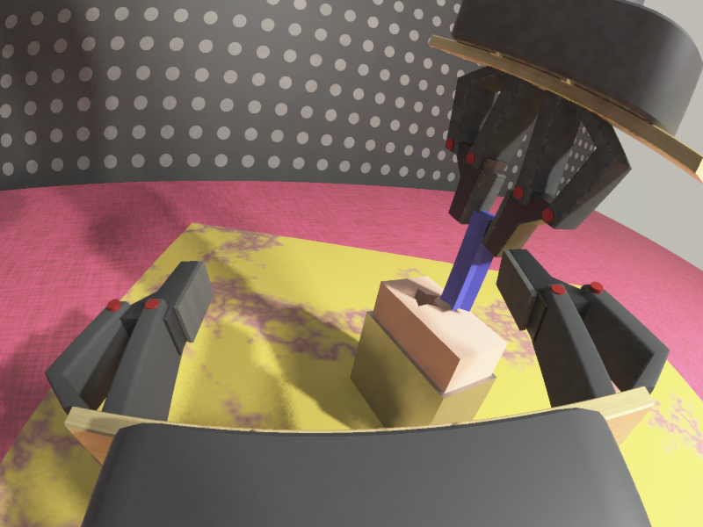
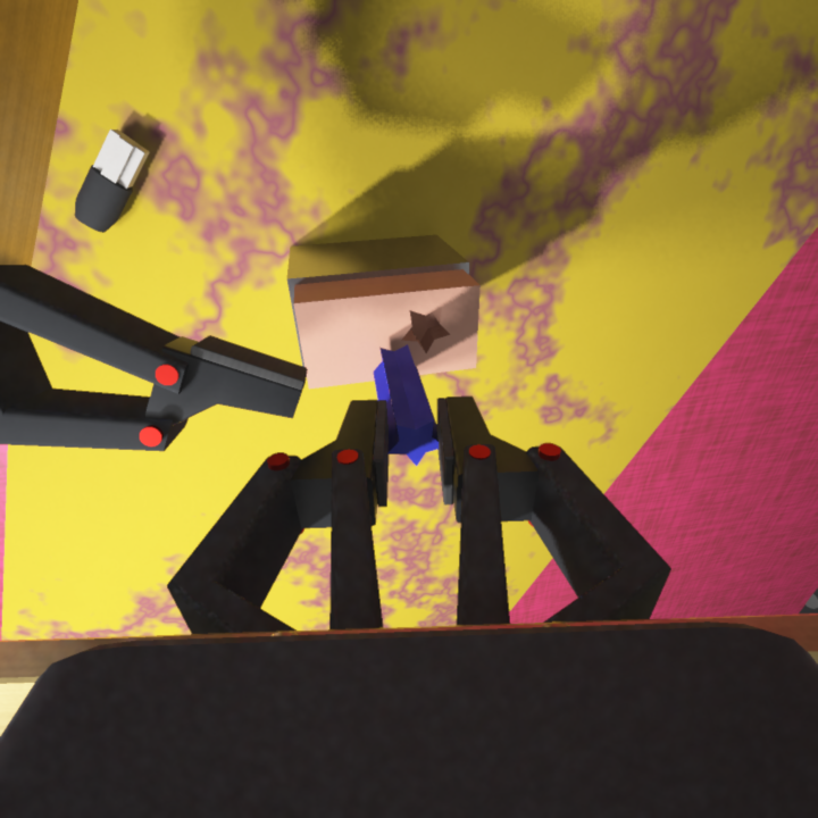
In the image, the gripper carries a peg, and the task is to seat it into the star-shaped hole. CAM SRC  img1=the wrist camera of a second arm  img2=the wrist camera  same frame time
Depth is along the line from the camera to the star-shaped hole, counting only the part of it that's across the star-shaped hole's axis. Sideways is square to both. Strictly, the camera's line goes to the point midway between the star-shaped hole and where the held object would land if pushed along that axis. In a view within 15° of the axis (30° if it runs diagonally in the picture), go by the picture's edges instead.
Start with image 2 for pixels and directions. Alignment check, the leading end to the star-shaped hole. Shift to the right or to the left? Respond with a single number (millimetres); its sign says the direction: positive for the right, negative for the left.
14.8
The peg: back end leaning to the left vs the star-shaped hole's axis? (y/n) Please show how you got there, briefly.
Leading end at (394, 363)
30 mm back along its center line: (407, 410)
If it were straight, that would be at (411, 408)
The difference has a component of 5.1 px to the left
At about 3.4 px/mm, that's 5.1 / 3.4 = 1.5 mm
Its back end leans asin(1.5 / 30) = 3° that way, so its leading end points to the right
Final answer: Yes
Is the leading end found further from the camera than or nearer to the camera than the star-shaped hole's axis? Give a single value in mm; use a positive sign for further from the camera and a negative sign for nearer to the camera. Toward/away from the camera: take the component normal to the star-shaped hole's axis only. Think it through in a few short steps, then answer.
Image 2: leading end at (394, 363), star-shaped hole at (425, 329)
Image 1: leading end at (455, 303), star-shaped hole at (423, 298)
Let g be the gap along the axis, d the offset away from image 2's camera, and s the offset to the right in image 2
s ≈ -14.8 mm
In image 2 it looks 4.3 mm out along the axis: 0.44 g + 0.89 d + 0.09 s = 4.3
In image 1 it looks 2.5 mm out along the axis: 0.88 g + 0.44 d + 0.18 s = 2.5
Solving: g = 3.6 mm, d = 4.6 mm
Final answer: 4.6
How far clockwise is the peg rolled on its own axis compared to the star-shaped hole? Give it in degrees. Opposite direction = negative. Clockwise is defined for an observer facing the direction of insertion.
0
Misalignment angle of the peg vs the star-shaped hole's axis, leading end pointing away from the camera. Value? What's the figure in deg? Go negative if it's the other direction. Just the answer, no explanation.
0
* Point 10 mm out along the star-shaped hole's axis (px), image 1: (429, 280)
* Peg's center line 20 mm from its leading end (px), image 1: (470, 267)
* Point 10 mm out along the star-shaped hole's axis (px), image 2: (432, 341)
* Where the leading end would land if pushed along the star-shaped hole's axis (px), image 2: (393, 358)
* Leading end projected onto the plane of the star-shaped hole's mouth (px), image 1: (453, 309)
